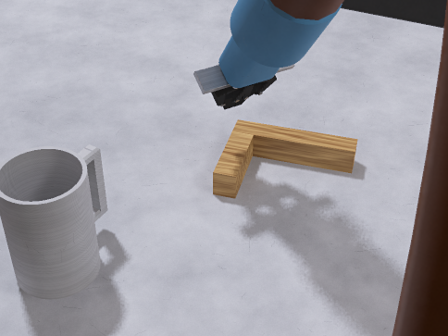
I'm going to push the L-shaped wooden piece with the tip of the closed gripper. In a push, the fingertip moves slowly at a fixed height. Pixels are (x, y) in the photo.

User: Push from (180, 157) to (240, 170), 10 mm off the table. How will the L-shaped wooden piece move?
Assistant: It slides, and turns counterclockwise by about 30° (seen from above).
